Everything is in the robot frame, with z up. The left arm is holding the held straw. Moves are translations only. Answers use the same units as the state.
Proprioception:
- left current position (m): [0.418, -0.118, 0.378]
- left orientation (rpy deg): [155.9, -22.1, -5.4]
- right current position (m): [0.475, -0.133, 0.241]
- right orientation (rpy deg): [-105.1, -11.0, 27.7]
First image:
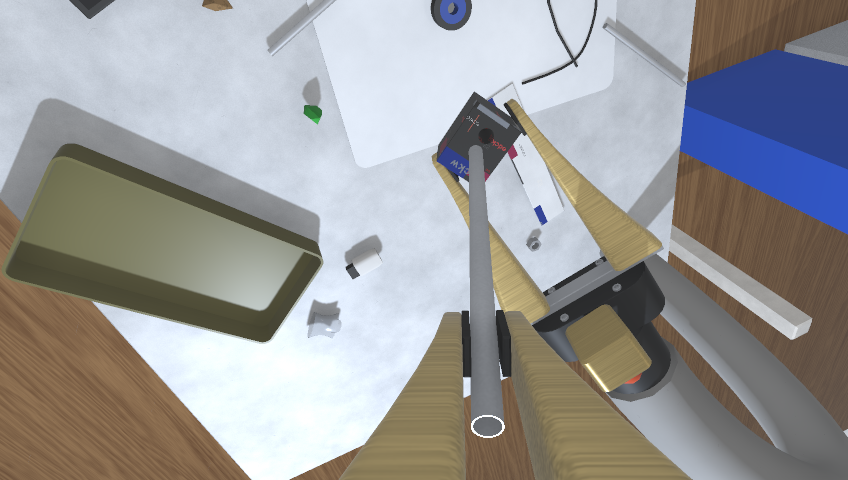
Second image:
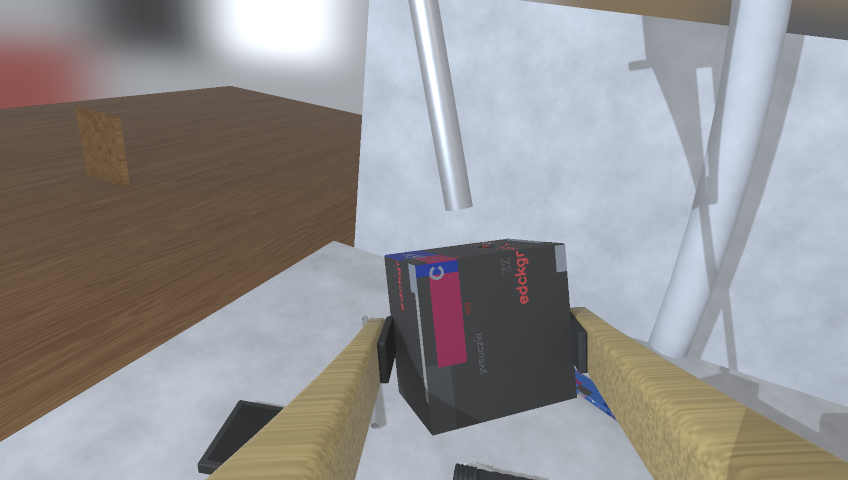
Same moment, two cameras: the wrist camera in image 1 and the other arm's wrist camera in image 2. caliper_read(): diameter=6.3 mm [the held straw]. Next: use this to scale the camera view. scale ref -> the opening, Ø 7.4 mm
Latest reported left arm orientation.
[155.9, -22.1, -5.4]
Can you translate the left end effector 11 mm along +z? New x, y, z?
[0.418, -0.118, 0.389]
